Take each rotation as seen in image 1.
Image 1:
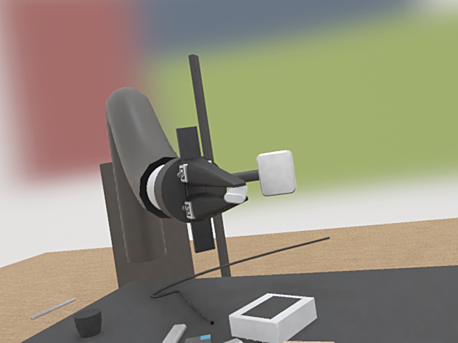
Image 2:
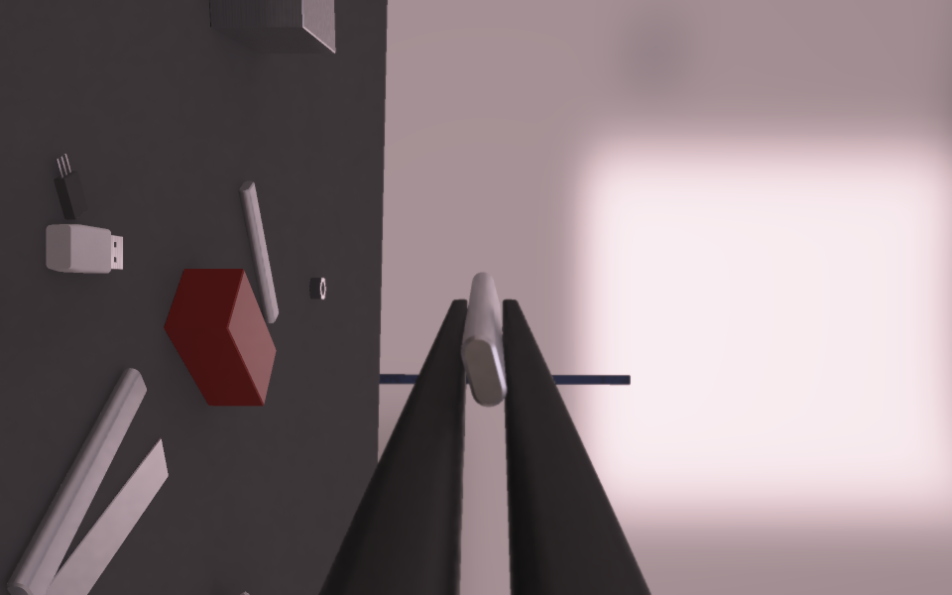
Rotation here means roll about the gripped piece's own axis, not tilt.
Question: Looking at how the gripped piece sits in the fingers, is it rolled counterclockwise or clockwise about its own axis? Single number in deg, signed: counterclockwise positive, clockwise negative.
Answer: -14

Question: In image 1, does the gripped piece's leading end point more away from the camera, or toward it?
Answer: Toward

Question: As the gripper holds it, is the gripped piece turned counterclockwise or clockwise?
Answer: Clockwise
